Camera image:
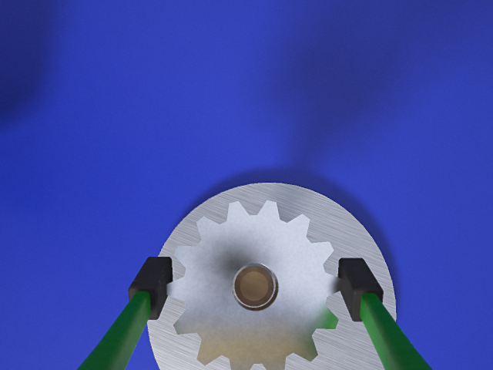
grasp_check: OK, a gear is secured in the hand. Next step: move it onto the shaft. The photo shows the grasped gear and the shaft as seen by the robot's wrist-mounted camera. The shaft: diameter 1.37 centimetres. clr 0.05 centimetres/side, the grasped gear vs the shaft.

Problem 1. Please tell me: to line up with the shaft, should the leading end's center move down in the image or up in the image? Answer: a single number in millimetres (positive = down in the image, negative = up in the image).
0.4

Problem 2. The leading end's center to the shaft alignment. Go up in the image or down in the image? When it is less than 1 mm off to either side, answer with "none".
none

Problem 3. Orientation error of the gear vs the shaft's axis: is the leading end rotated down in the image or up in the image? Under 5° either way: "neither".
neither

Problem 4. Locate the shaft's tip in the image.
[254, 286]

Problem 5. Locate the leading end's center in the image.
[254, 285]

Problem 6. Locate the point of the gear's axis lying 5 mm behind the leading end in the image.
[254, 285]

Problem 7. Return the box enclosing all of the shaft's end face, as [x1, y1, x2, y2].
[240, 271, 268, 300]

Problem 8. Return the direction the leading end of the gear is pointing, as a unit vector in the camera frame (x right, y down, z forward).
[-0.03, 0.19, 0.98]

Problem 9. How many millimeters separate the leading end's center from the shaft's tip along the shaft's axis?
Unclear when looking along the axis: roughly 0 to 4 mm. A look from the side would help.

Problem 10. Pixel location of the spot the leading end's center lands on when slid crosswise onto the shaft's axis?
[254, 286]

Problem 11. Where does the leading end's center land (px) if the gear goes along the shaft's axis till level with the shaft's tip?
[254, 284]

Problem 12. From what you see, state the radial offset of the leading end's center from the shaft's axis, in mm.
0.4 mm
